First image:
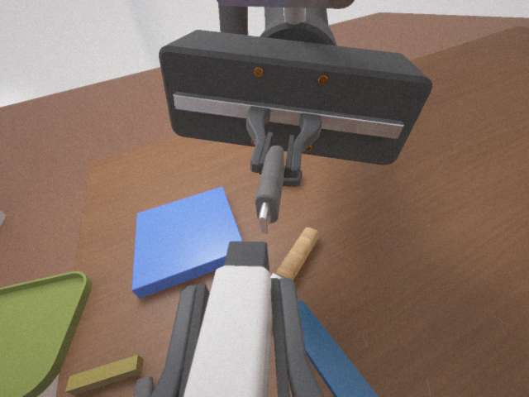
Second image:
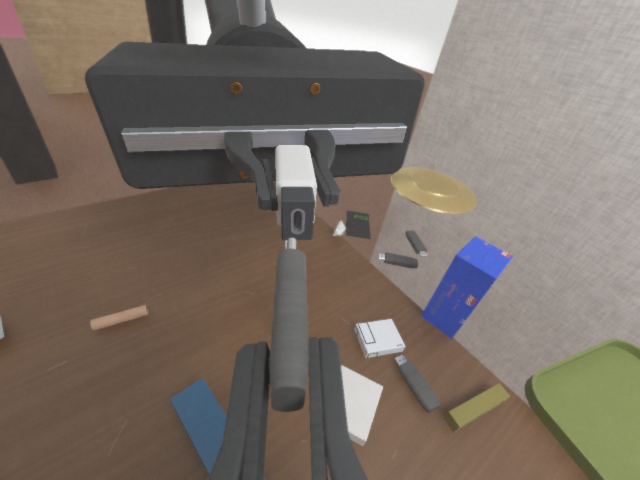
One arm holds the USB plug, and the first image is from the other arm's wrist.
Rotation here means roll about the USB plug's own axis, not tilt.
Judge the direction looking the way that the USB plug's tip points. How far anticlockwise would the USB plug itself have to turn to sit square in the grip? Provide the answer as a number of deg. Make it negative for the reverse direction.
10
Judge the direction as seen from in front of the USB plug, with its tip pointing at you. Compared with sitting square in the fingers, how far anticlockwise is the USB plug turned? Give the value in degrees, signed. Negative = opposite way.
10
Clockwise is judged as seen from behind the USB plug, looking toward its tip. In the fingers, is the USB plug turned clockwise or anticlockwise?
clockwise
